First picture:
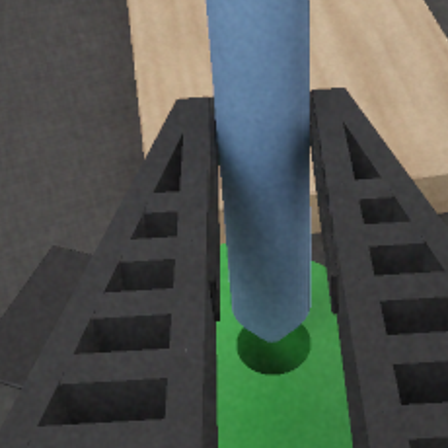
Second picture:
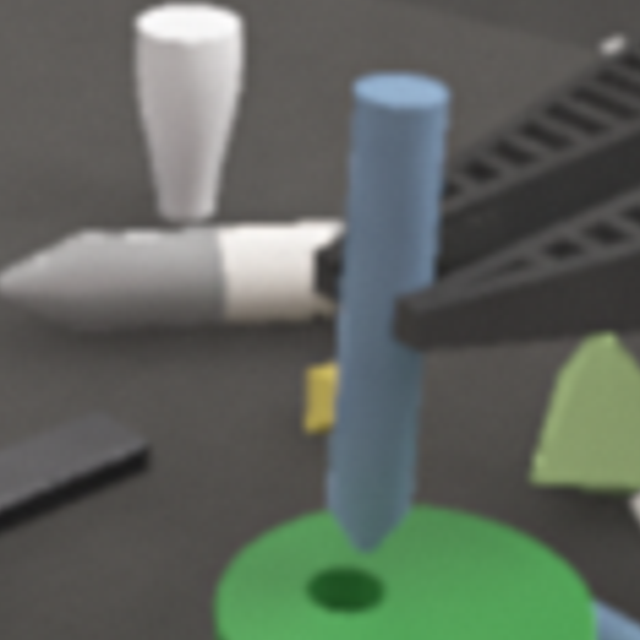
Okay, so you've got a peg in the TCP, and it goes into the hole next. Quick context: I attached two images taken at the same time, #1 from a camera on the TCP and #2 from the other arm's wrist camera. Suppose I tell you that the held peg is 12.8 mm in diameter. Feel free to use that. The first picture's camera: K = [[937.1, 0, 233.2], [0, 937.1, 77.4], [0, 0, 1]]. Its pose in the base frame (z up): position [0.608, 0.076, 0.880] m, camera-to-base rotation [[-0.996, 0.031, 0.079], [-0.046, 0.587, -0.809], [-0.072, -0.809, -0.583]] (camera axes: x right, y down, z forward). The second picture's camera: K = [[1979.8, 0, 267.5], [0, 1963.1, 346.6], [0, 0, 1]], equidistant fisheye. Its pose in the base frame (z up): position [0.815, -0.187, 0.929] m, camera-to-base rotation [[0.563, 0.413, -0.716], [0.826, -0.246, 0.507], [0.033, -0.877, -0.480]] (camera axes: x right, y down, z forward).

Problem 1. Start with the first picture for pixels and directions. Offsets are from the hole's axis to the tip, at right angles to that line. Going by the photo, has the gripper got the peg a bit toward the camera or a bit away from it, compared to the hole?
A bit toward the camera, 3.4 mm.

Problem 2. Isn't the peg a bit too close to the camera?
Yes

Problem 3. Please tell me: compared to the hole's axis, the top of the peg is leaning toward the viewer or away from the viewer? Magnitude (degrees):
toward, 2°

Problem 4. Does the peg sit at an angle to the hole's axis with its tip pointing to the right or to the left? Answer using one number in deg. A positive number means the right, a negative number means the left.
-1

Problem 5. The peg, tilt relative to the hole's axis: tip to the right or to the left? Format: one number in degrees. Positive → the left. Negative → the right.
+1
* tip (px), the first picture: x=272, y=332
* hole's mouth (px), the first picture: x=273, y=343
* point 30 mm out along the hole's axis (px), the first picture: x=264, y=219
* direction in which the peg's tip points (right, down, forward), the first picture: [0.05, 0.79, 0.61]
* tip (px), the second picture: x=365, y=545
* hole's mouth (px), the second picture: x=345, y=589
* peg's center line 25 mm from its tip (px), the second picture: x=376, y=407
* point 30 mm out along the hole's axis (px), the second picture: x=356, y=428
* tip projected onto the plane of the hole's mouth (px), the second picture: x=362, y=582
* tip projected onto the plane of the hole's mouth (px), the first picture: x=274, y=359
